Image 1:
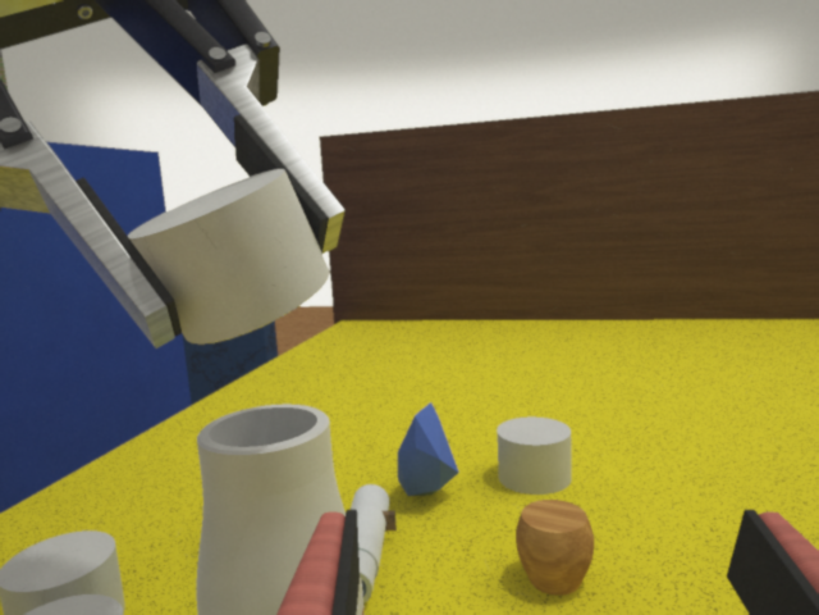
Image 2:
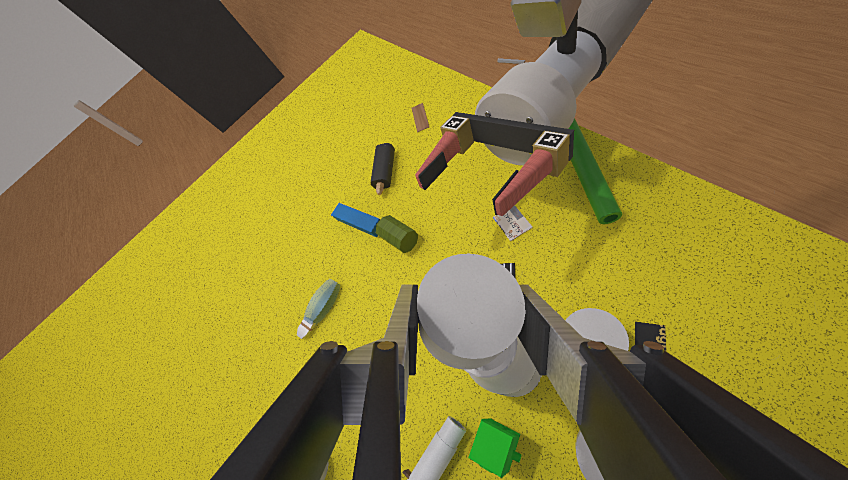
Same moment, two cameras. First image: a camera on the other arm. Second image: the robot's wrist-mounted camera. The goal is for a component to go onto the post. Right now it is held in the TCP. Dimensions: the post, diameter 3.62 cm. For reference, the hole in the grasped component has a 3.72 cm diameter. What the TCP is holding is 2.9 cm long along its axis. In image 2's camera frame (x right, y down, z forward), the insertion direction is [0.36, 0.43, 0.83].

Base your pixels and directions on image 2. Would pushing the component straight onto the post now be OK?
No. Tilt the component's back end 21 degrees to the left, pivoting on its leading end. Move the component 1 mm to the right and 3 mm toward the bottom of the picture. Then push it straight on.
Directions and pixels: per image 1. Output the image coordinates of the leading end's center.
(258, 302)
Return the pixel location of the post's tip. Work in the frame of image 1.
(264, 425)
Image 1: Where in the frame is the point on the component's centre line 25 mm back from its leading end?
(215, 216)
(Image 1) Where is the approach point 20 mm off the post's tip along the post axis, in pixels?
(257, 356)
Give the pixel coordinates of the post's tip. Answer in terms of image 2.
(482, 341)
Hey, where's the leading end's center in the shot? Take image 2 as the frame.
(463, 321)
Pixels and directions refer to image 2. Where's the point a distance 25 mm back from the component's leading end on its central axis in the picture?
(469, 305)
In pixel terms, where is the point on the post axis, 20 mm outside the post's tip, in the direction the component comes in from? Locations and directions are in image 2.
(473, 334)
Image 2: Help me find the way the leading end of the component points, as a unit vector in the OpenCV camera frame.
[0.00, 0.48, 0.88]
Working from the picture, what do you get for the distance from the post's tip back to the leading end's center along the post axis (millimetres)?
35 mm
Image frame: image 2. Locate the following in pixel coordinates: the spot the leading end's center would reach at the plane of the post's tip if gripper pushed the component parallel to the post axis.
(480, 336)
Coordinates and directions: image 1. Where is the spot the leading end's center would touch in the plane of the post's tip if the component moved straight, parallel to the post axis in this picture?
(271, 427)
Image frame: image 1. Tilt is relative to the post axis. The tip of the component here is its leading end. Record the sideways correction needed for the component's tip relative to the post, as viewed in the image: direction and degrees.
Left, 20°
